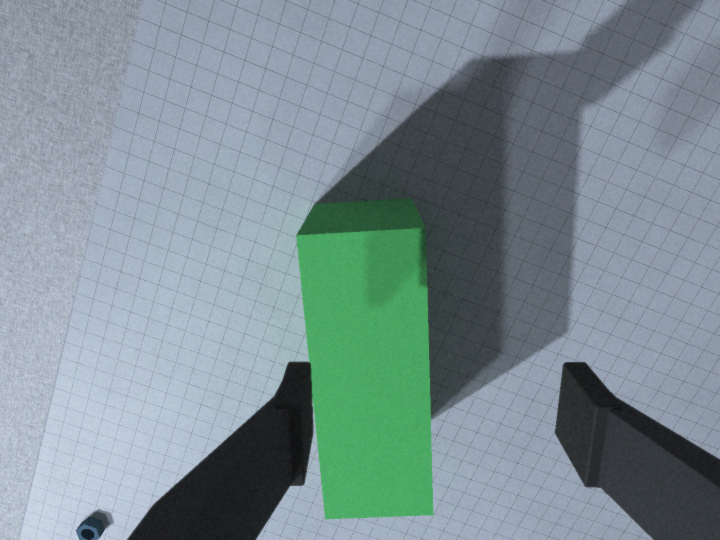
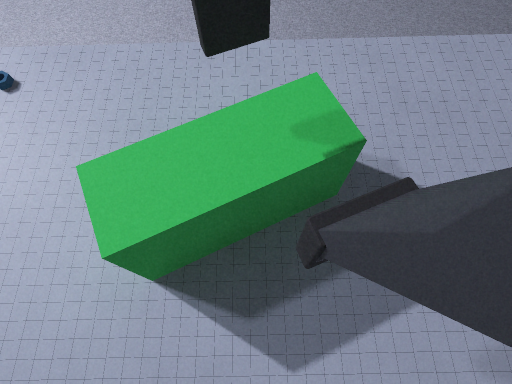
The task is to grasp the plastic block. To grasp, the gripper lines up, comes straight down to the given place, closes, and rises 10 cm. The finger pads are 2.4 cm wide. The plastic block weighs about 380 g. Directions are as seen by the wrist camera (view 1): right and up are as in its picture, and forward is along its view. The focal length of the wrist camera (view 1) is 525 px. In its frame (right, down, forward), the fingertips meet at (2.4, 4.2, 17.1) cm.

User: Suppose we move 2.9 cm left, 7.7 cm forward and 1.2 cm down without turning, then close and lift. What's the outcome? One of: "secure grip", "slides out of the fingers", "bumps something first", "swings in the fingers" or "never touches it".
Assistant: secure grip

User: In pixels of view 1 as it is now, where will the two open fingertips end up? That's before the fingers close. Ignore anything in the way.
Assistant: (266, 383) and (435, 384)

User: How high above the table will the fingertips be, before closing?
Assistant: 3.6 cm
